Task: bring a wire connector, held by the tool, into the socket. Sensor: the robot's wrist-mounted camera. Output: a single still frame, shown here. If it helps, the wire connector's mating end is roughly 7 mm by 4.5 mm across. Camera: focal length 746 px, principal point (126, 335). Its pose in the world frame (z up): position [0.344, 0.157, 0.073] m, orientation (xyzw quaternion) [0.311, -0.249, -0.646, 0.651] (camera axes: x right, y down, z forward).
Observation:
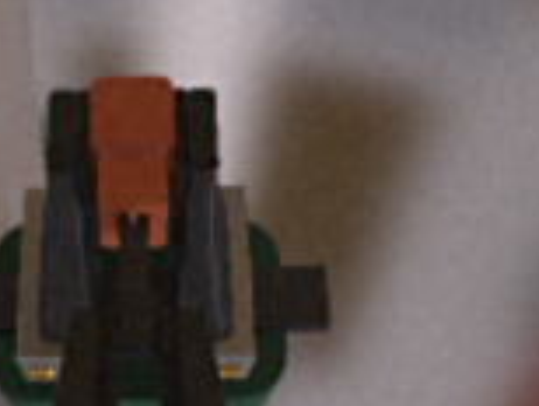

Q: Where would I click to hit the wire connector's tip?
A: (133, 239)

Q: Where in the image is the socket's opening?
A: (133, 226)

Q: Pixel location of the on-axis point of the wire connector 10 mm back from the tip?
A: (133, 298)

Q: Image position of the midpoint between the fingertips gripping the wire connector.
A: (138, 332)

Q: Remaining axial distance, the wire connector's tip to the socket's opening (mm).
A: 2.2 mm

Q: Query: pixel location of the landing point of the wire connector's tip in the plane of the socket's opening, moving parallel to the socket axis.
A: (133, 226)

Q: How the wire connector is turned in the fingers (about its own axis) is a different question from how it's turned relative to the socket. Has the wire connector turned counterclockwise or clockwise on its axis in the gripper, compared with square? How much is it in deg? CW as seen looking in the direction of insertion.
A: Can't tell exactly from this view: somewhere between 32 degrees clockwise and 5 degrees counterclockwise. A closer look or another angle would help.

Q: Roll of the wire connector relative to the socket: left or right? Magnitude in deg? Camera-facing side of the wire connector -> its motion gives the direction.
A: Unclear from this view: somewhere between 21 degrees left and 16 degrees right. A closer look or another angle would help.

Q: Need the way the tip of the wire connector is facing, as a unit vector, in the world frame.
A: [-0.90, 0.00, -0.43]

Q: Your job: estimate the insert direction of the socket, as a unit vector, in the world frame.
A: [-0.90, 0.00, -0.43]

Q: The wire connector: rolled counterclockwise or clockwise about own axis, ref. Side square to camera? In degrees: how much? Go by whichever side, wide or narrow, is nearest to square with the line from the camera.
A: Can't tell exactly from this view: somewhere between 8 degrees clockwise and 28 degrees counterclockwise. I'd look again from closer, or from another side.

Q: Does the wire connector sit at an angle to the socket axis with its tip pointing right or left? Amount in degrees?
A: 0 degrees
